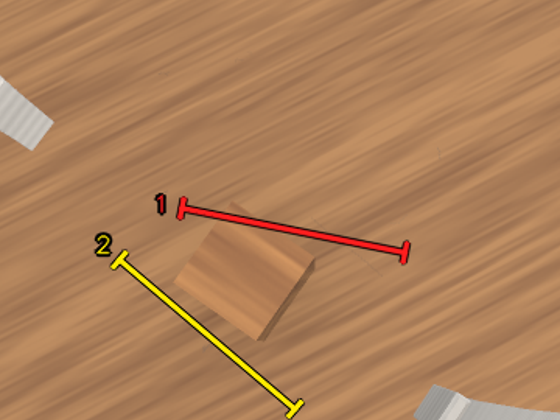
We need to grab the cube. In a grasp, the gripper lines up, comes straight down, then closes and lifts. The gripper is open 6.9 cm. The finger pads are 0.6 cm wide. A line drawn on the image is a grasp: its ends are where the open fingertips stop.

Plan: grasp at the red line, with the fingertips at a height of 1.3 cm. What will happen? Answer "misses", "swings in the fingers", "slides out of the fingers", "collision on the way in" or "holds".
slides out of the fingers
